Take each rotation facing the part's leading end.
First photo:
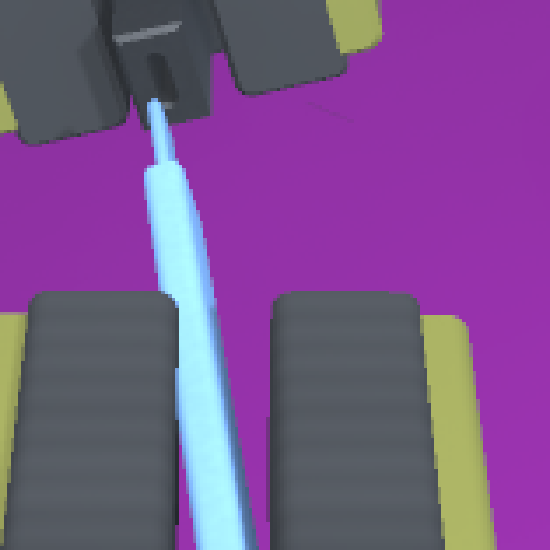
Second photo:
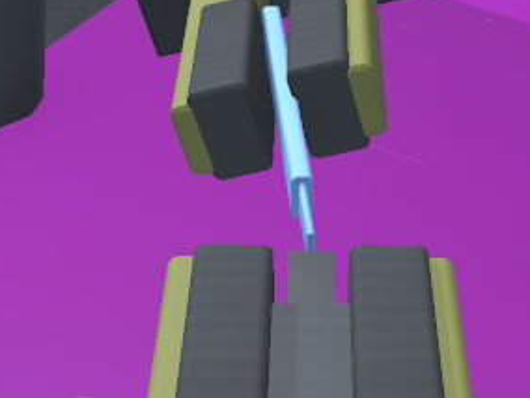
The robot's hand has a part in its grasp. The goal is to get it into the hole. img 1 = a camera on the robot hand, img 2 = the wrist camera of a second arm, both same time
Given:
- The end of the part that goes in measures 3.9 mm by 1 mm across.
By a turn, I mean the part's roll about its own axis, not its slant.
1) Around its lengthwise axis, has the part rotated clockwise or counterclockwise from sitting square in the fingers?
Clockwise

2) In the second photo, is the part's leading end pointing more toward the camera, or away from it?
Toward
